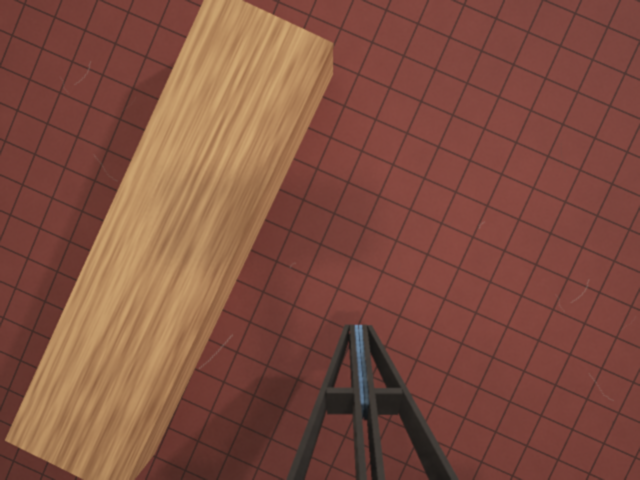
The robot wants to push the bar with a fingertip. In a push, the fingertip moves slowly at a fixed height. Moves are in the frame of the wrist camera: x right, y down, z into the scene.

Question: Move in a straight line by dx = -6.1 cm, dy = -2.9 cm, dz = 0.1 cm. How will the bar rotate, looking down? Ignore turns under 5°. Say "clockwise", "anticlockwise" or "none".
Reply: none

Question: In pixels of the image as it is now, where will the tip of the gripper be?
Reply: (167, 244)

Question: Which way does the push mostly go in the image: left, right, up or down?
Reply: left

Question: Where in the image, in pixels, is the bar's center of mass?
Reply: (179, 245)
